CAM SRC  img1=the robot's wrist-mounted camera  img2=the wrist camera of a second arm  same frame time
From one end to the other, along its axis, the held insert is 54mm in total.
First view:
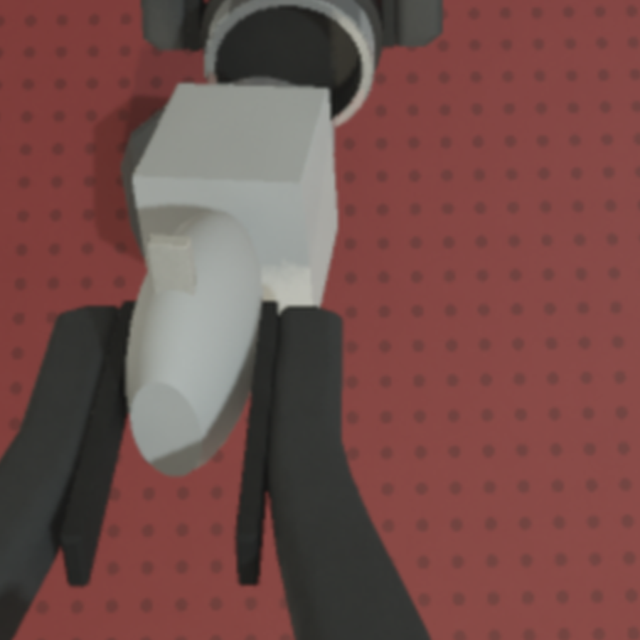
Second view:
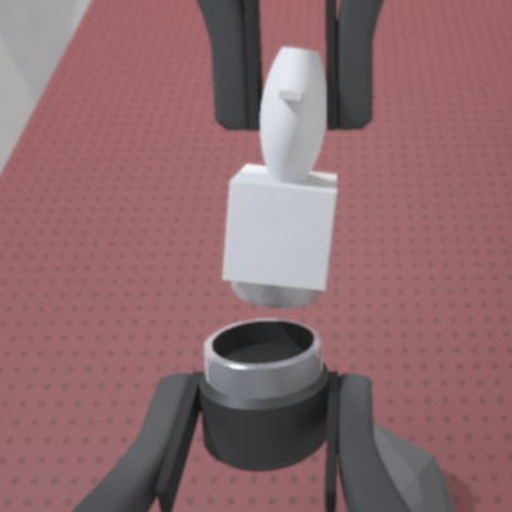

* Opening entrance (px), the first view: [288, 69]
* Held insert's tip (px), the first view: [267, 132]
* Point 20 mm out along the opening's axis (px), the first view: [280, 148]
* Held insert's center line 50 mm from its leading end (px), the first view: [175, 403]
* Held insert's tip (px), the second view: [276, 292]
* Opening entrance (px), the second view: [263, 340]
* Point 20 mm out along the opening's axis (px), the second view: [260, 254]
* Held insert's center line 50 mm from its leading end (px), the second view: [298, 68]
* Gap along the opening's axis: 9.7 mm
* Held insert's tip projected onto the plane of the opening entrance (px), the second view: [278, 331]
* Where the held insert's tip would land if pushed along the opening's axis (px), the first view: [272, 95]
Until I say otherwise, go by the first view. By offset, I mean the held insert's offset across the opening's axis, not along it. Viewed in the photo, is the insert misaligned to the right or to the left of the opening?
Left
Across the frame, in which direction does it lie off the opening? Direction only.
left
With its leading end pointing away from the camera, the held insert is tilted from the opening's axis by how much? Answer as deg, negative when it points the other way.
-1.1
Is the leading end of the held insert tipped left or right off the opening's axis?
Right
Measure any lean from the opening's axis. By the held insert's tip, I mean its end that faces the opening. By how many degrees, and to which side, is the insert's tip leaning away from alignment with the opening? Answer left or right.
7.0 degrees, right
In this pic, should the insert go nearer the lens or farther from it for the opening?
Nearer
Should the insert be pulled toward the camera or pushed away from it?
pulled
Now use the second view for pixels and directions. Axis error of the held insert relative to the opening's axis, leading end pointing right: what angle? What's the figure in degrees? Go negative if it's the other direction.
-7.1
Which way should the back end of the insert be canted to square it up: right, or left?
It should be canted left.
